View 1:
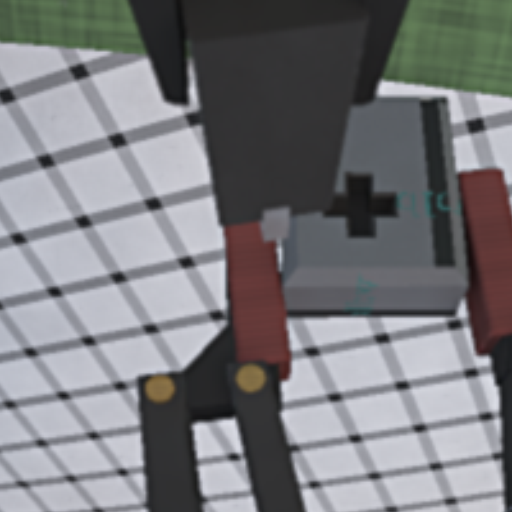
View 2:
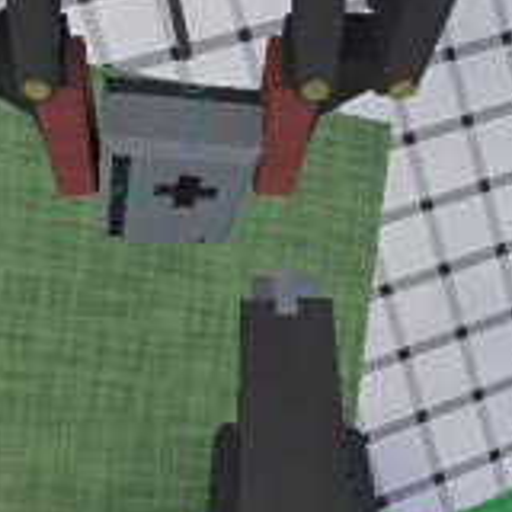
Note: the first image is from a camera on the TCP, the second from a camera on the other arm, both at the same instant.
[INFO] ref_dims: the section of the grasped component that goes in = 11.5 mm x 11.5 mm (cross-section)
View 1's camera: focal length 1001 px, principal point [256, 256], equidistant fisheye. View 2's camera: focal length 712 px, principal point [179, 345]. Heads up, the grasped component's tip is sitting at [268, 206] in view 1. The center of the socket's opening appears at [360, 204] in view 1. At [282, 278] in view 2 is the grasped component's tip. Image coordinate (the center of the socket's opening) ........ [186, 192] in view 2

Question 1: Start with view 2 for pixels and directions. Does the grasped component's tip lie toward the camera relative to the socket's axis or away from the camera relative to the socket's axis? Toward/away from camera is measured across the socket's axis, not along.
Toward
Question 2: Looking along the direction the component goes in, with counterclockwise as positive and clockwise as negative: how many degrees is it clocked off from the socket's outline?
10°
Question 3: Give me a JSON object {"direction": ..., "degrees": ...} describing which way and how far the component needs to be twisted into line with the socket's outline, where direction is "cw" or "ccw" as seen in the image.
{"direction": "cw", "degrees": 10}
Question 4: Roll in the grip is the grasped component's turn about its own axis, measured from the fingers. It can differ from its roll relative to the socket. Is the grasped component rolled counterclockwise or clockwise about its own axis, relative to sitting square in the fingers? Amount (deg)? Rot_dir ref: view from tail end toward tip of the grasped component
Counterclockwise, 10°
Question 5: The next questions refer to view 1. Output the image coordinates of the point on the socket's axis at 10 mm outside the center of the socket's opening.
[364, 174]
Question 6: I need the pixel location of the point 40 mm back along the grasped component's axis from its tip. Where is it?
[268, 26]
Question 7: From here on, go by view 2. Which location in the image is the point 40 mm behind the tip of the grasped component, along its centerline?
[291, 503]
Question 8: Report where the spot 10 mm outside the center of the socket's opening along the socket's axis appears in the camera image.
[185, 235]
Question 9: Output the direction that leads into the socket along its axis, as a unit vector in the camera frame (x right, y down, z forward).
[0.01, -0.95, 0.32]
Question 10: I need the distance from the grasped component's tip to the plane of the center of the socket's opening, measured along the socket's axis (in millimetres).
25.1 mm
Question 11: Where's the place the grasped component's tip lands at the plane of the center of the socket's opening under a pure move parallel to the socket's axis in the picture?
[277, 159]
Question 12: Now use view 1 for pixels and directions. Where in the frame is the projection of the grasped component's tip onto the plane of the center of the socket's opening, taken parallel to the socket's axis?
[268, 281]
